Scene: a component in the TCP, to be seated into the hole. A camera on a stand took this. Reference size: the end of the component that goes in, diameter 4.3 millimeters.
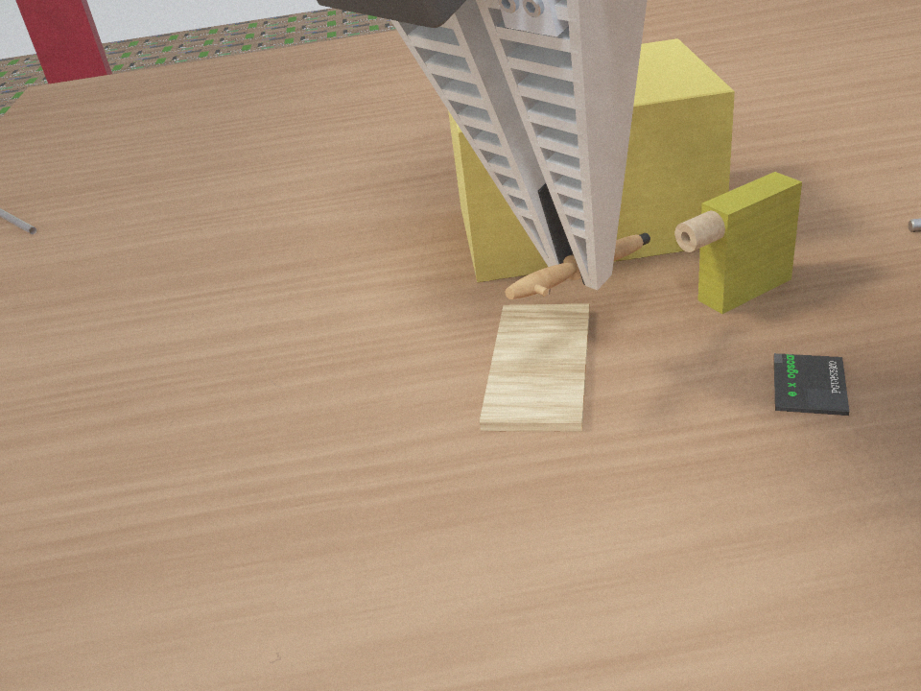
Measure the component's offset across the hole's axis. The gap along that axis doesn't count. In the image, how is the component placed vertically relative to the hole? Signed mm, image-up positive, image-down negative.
+6.0 mm
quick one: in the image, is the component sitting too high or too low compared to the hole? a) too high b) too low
a
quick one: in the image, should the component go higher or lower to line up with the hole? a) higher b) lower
b
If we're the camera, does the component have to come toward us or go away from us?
toward us
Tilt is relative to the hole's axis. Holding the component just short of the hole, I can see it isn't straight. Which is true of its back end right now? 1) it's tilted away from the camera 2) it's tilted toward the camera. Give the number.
2
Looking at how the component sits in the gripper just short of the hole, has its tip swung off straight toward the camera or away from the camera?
Its tip has swung 16° away from the camera.
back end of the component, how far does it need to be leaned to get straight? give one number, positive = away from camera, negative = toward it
+16°
